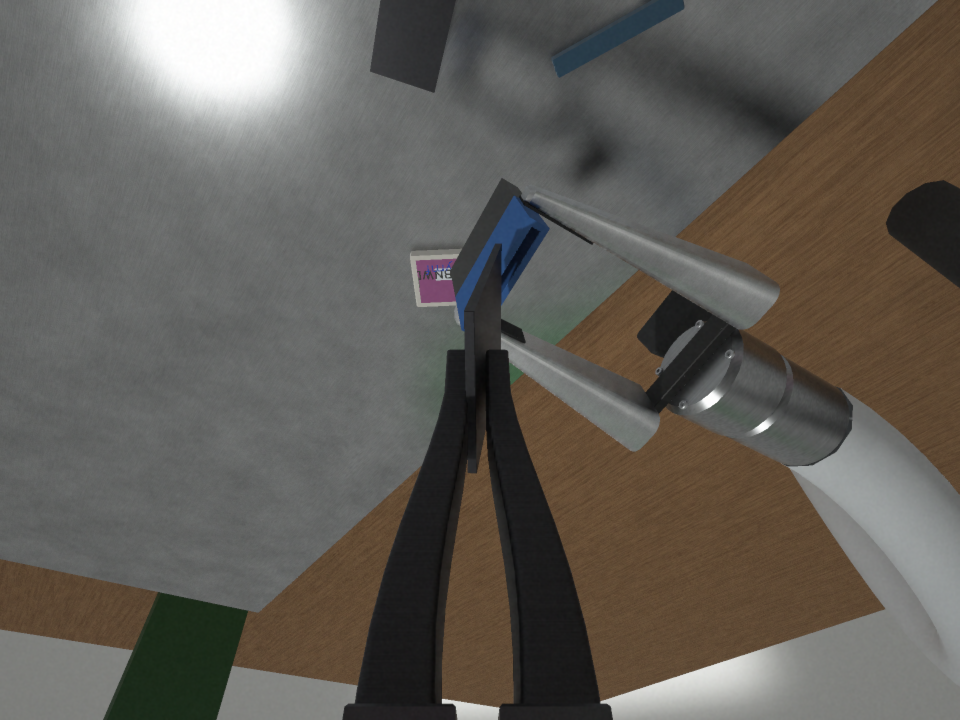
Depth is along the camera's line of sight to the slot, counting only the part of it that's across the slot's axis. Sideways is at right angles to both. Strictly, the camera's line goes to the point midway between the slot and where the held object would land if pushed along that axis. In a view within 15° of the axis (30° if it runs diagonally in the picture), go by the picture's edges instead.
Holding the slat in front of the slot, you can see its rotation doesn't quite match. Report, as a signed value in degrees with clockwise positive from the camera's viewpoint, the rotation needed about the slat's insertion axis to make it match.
+30 degrees
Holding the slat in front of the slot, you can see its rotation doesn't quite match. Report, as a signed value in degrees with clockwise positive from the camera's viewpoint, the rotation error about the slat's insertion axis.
-30 degrees
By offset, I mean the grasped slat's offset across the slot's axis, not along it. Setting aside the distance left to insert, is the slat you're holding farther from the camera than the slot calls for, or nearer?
Farther
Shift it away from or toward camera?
Toward
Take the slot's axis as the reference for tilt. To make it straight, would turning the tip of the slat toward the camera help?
Yes
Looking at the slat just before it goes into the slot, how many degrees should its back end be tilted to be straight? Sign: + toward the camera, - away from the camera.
-12°
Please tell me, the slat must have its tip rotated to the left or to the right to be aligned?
To the left.
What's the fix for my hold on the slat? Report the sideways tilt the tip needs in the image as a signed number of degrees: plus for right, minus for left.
-10°
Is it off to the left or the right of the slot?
left
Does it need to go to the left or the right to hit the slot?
right
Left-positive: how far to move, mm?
-5.0 mm
